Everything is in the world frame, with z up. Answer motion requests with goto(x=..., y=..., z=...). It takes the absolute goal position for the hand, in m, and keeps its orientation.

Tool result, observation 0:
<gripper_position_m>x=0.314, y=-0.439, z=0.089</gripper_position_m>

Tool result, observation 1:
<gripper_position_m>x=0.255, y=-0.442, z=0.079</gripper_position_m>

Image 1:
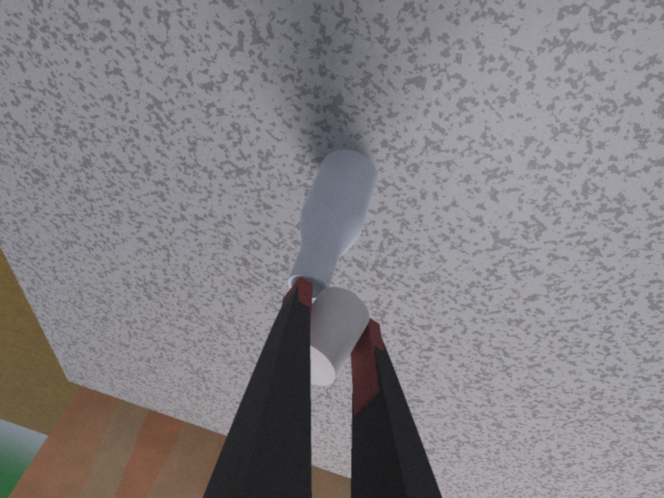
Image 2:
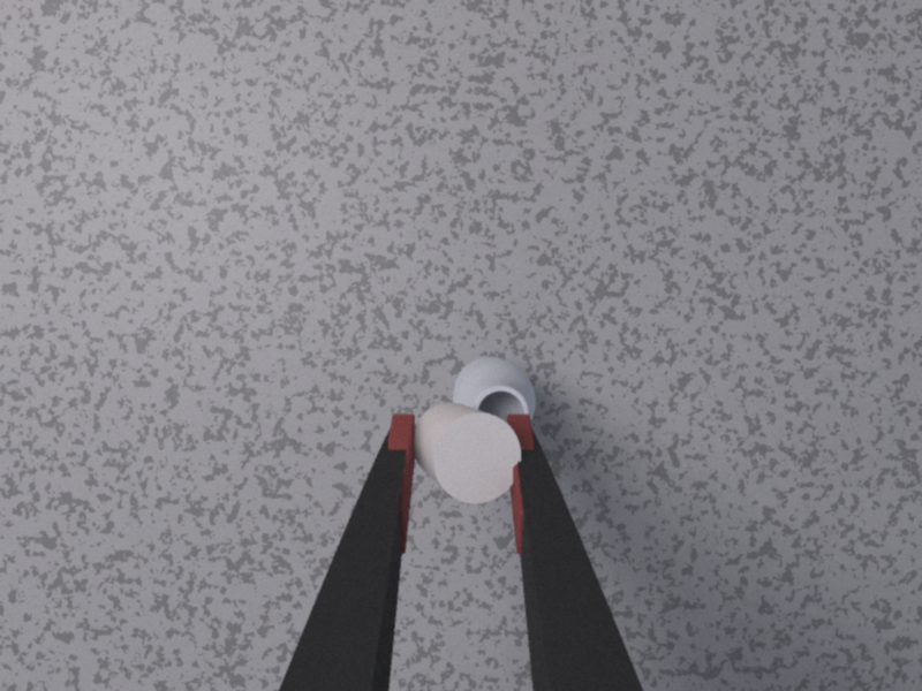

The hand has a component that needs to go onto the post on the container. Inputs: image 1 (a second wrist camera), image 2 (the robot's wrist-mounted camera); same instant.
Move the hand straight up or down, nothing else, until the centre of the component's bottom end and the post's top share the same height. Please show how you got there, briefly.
Now at x=0.255, y=-0.442, z=0.079
Move by x=0.000, y=0.000, z=-0.005
x: 0.255 + 0.000 = 0.255
y: -0.442 + 0.000 = -0.442
z: 0.079 - 0.005 = 0.074
Final answer: goto(x=0.255, y=-0.442, z=0.074)
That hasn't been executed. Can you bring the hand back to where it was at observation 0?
goto(x=0.314, y=-0.439, z=0.089)
